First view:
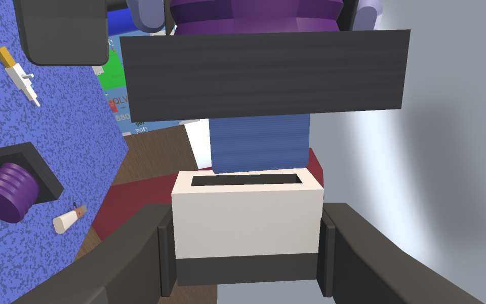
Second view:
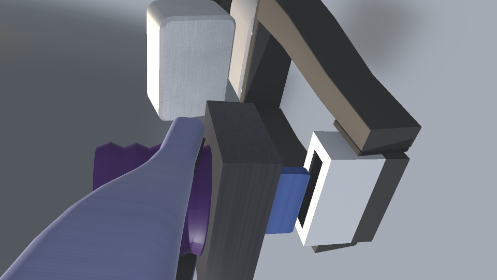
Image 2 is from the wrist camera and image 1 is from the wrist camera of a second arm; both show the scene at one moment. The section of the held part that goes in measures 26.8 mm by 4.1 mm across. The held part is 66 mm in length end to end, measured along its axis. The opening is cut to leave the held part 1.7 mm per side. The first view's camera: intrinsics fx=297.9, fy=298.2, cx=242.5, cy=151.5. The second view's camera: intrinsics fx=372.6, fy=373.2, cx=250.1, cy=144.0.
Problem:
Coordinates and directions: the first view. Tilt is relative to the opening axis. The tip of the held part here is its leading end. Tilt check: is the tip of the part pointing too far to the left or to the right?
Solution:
right
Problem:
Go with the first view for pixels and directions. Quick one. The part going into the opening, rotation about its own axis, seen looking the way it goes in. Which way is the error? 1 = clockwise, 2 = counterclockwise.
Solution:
2
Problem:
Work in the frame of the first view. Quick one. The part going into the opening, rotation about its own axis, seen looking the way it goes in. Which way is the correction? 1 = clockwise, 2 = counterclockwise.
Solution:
1
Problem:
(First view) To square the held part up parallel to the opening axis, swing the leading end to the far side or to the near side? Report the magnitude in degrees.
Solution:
0°
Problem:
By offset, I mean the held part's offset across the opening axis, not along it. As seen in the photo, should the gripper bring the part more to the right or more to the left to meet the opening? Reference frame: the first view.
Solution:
It should bring it more to the left.
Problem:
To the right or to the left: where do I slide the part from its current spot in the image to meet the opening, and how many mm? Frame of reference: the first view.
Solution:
To the left, 3.7 mm
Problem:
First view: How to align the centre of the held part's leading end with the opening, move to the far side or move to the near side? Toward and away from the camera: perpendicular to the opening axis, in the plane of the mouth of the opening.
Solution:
near side
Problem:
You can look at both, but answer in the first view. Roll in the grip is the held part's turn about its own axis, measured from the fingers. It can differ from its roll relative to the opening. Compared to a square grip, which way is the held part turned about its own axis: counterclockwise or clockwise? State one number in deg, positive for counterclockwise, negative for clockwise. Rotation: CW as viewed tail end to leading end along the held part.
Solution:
0
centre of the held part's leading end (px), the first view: (259, 168)
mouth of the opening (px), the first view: (246, 179)
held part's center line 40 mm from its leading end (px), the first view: (257, 13)
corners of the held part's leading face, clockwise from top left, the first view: (214, 169), (301, 163), (305, 167), (214, 173)
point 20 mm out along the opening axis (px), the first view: (247, 107)
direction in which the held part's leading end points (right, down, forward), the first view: [0.03, 0.96, 0.29]
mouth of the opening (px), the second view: (308, 190)
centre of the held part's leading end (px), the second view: (299, 201)
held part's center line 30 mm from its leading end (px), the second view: (215, 202)
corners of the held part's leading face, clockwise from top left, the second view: (306, 168), (310, 175), (292, 231), (289, 223)
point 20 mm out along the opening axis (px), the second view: (253, 192)
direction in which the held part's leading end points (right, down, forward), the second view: [0.96, 0.03, 0.27]
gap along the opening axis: 0.28 cm
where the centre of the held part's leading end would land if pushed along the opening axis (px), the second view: (306, 201)
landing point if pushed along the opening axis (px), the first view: (259, 177)
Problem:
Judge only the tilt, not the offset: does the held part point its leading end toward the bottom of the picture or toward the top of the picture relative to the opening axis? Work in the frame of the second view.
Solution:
down
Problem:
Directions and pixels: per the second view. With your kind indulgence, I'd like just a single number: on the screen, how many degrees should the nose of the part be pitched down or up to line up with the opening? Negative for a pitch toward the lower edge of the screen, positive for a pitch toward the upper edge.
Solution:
+2°
